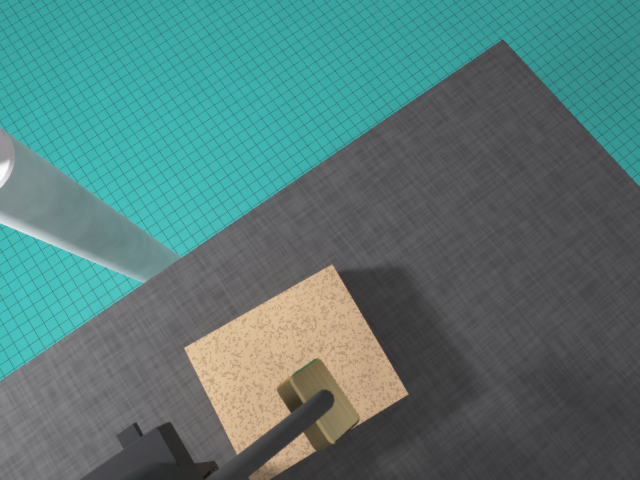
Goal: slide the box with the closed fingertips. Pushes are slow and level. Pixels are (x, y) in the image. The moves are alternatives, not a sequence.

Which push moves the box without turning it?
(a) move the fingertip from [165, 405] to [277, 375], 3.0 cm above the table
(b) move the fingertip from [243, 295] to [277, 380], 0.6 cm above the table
(a)

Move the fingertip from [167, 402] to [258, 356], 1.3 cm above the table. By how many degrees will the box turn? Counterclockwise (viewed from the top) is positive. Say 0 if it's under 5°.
-10

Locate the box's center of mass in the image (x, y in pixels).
[296, 370]

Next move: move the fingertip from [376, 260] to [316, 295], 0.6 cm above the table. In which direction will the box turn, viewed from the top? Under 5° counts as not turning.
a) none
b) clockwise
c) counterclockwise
c

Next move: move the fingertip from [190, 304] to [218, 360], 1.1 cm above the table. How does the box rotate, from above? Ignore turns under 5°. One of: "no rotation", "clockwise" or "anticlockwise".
anticlockwise

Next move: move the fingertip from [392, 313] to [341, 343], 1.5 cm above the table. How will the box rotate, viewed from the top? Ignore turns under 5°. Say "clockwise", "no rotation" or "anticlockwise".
no rotation

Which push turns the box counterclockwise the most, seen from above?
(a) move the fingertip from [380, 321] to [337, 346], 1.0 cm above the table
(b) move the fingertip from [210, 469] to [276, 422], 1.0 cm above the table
(b)

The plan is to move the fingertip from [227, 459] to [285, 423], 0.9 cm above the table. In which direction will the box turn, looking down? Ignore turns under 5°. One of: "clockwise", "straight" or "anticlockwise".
anticlockwise
